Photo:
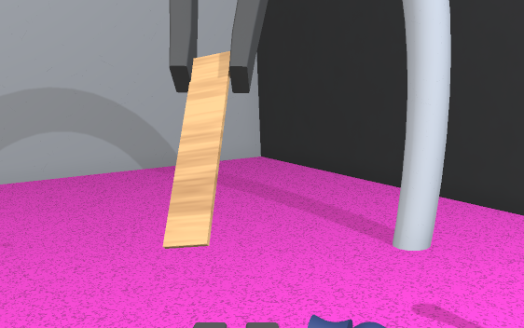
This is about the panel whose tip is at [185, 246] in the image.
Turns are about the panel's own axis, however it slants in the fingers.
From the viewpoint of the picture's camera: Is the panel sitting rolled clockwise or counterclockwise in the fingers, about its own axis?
Counterclockwise
